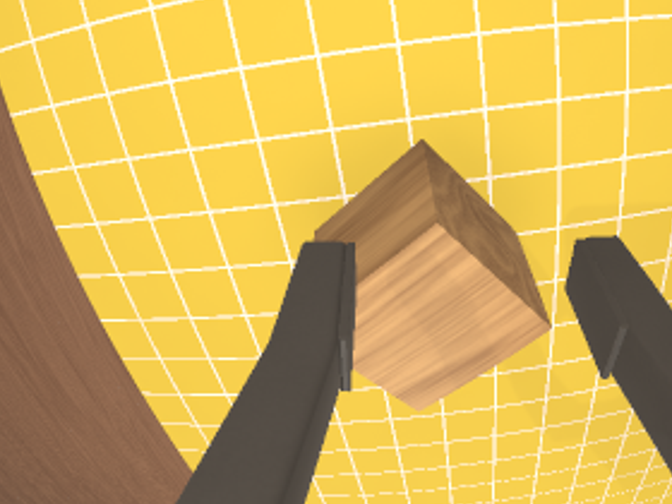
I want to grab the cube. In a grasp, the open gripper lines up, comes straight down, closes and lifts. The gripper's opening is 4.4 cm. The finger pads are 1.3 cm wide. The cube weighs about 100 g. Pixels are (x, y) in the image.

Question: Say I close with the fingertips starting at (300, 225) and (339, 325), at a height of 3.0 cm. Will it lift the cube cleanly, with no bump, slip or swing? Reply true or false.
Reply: false
